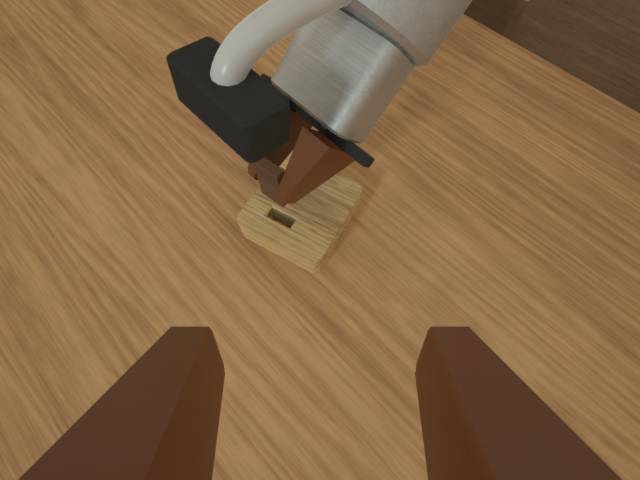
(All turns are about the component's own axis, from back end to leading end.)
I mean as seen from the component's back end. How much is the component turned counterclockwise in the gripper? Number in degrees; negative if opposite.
+8
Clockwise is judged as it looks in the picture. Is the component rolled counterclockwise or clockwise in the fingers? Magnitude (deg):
Counterclockwise, 8 degrees
